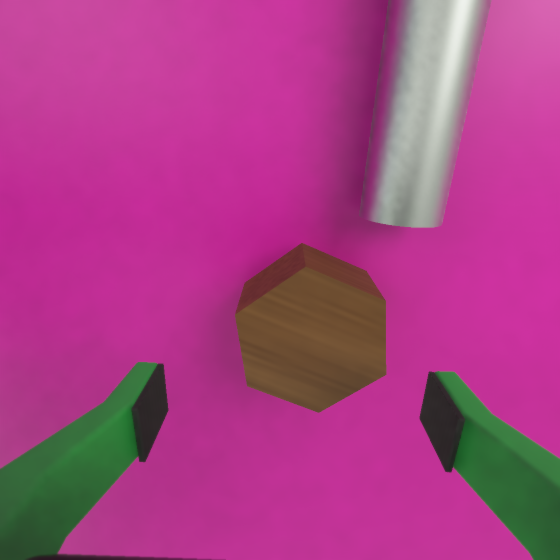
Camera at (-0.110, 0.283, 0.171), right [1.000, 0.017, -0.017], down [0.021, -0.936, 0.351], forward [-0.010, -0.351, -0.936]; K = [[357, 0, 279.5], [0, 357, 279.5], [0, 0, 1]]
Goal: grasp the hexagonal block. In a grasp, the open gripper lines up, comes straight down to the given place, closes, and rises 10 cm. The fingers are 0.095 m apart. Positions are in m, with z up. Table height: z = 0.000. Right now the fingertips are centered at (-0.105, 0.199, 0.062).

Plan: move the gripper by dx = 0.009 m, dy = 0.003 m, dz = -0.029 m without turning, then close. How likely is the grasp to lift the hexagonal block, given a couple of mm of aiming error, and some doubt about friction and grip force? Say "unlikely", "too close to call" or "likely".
likely

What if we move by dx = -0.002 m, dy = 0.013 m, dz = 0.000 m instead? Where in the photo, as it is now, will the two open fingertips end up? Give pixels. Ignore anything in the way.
(157, 357) and (423, 365)

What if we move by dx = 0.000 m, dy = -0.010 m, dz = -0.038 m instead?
(193, 354) and (391, 360)

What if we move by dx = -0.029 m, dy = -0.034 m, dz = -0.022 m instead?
(125, 415) and (330, 422)
